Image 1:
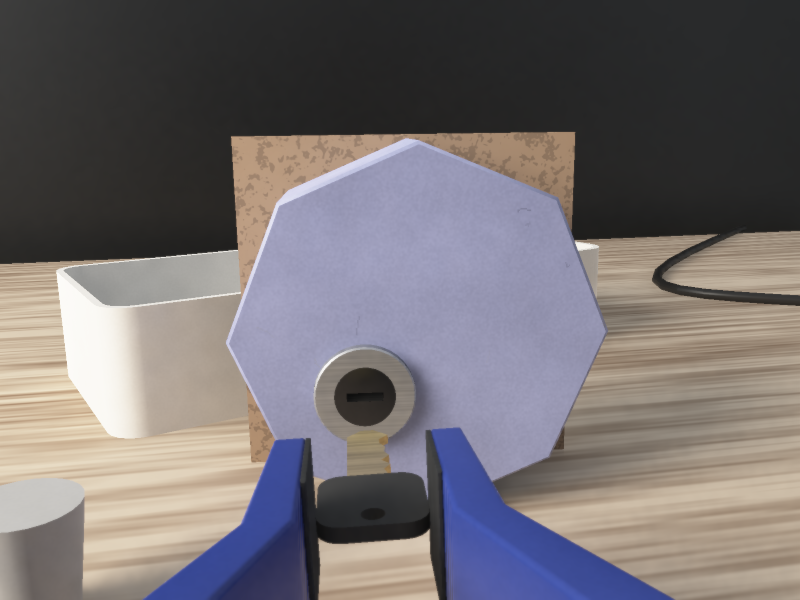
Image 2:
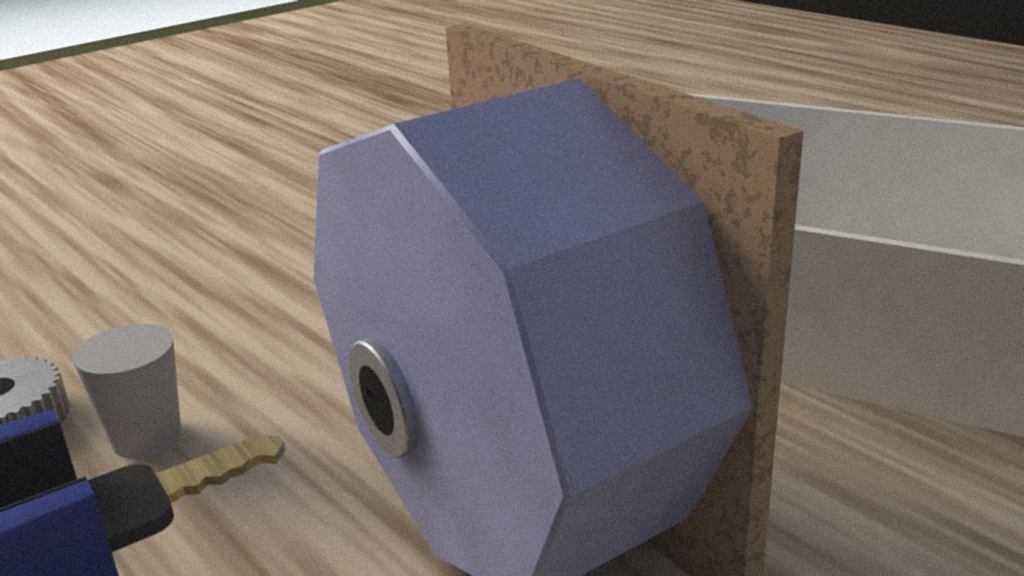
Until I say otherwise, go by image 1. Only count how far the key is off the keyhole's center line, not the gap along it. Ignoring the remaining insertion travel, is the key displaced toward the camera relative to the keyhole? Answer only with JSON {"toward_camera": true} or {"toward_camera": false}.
{"toward_camera": false}

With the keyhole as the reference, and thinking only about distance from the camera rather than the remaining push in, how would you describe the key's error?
Further from the camera than the target

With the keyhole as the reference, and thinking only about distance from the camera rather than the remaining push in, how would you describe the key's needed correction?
Closer to the camera
